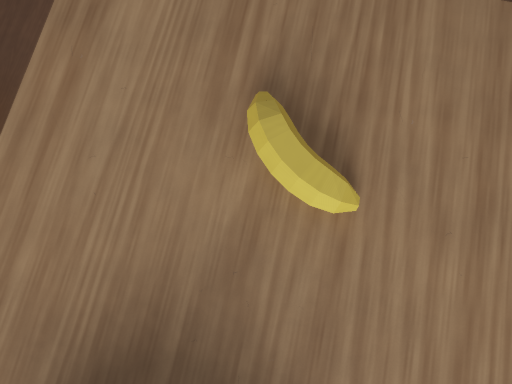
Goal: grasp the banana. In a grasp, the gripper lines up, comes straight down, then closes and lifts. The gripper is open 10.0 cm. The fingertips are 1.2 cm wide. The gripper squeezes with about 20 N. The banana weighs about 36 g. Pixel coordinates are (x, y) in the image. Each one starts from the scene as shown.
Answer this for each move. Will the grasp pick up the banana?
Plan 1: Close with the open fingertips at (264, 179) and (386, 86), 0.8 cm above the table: Yes.
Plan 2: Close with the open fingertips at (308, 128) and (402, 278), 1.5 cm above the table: No.
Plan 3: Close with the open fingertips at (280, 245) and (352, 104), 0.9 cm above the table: Yes.
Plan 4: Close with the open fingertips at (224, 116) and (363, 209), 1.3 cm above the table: No.
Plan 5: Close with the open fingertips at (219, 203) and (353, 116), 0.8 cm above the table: Yes.
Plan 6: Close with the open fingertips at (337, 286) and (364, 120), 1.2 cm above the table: No.
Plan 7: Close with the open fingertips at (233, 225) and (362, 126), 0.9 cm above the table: Yes.
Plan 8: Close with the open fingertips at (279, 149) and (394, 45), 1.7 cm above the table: No.
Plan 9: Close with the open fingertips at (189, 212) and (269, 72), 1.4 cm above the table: No.
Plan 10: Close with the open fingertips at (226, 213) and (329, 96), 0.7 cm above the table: Yes.
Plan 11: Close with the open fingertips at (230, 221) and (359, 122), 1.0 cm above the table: Yes.
